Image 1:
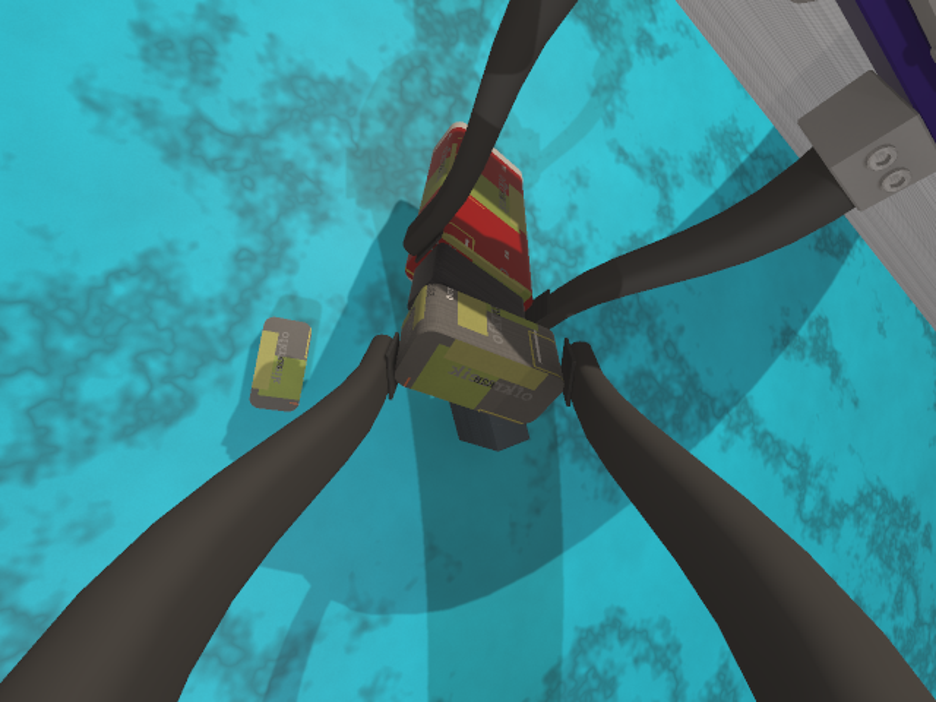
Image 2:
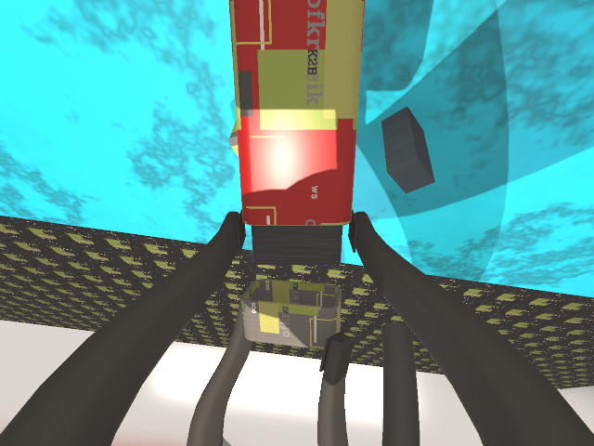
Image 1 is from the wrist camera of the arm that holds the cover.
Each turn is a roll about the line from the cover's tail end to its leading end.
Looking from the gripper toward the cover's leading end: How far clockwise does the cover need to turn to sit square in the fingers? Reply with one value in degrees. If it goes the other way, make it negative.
-27
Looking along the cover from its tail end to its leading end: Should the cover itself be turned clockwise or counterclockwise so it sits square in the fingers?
counterclockwise
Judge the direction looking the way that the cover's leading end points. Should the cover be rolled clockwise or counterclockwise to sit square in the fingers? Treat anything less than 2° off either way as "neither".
counterclockwise
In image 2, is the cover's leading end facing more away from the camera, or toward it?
toward
